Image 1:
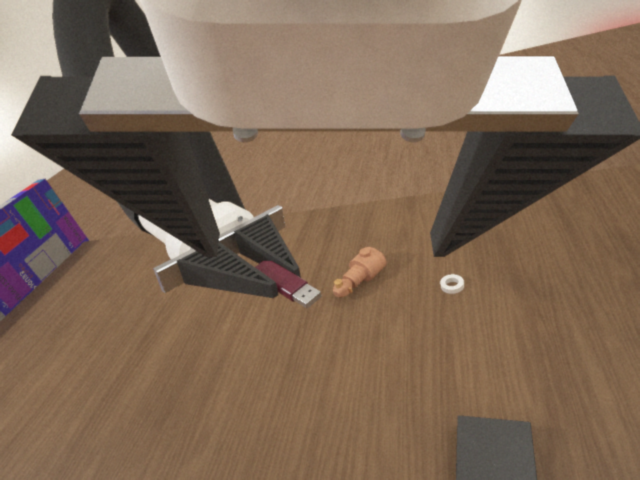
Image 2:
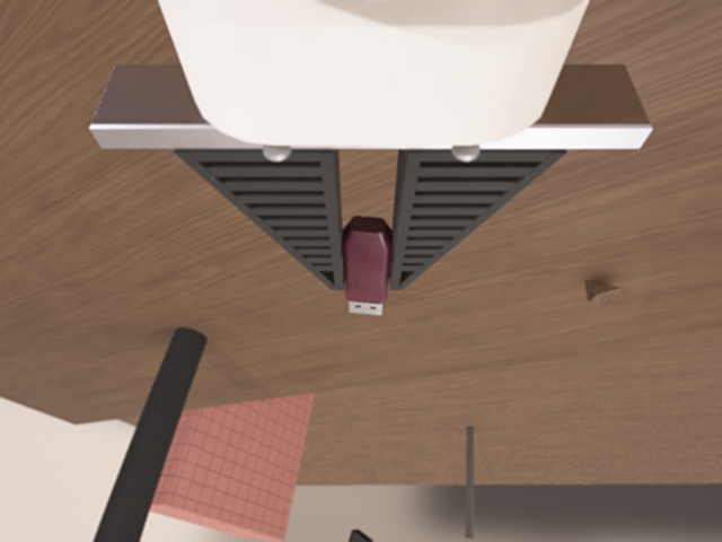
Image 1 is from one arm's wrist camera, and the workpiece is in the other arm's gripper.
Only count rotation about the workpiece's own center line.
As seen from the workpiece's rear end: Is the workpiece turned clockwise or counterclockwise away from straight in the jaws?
clockwise
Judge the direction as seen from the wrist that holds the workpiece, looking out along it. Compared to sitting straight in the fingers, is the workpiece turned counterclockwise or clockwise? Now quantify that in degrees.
5.7 degrees clockwise
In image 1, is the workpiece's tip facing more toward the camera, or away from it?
toward
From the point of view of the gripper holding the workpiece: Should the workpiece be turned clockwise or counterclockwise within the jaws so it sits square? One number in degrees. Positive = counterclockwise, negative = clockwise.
5.7
